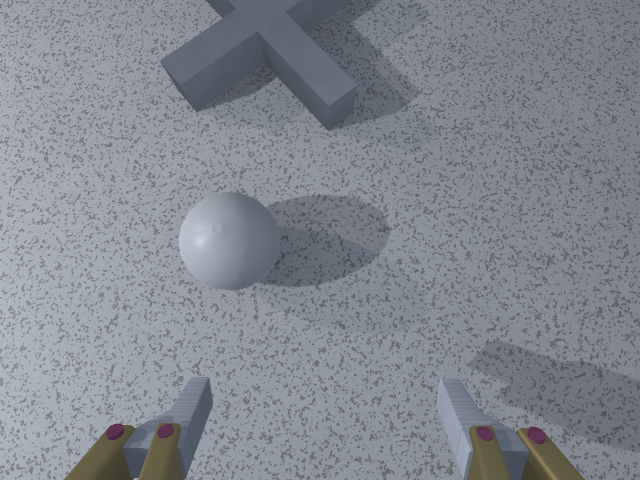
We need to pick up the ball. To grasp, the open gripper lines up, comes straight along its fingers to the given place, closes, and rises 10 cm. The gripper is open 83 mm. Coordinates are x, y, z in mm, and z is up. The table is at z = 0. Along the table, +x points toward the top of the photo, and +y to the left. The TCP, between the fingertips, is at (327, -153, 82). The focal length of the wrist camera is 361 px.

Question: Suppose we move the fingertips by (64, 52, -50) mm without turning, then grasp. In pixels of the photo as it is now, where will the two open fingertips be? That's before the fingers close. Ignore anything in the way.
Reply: (150, 247) and (303, 247)

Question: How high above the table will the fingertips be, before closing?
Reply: 32 mm

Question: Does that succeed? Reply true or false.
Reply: true
